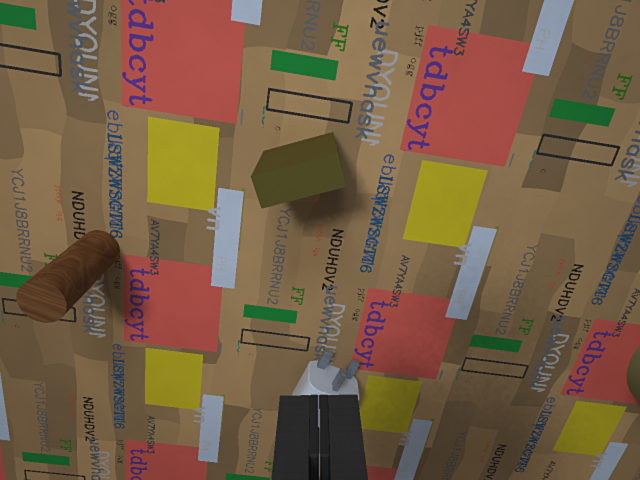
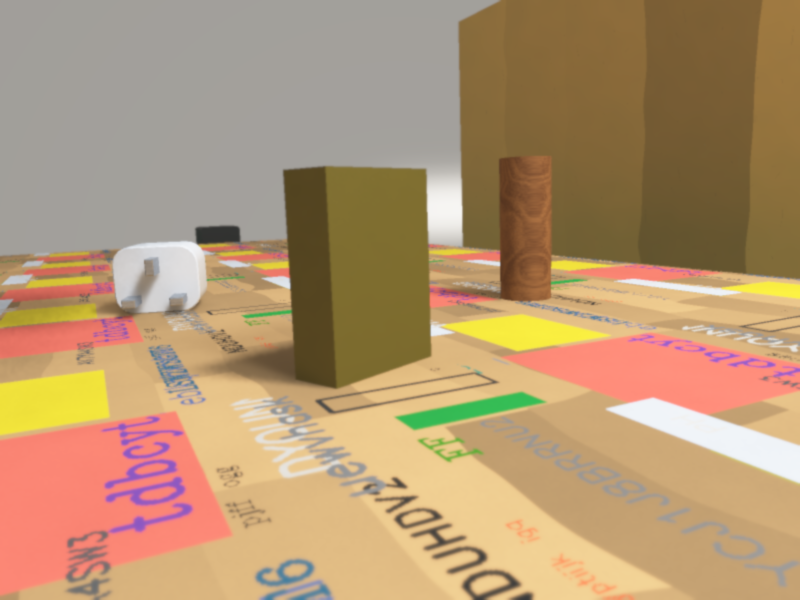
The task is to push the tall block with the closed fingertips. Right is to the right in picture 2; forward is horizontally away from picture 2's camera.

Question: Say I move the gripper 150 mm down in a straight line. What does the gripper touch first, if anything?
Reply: Nothing
